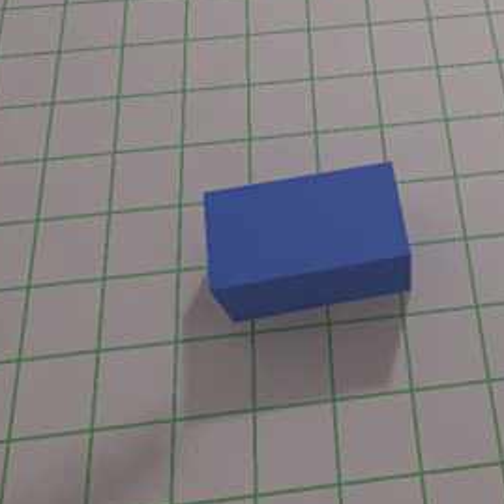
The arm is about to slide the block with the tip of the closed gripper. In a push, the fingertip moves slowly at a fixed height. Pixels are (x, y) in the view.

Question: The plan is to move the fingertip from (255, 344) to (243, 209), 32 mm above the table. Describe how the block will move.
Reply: It slides, and turns clockwise by about 55° (seen from above).
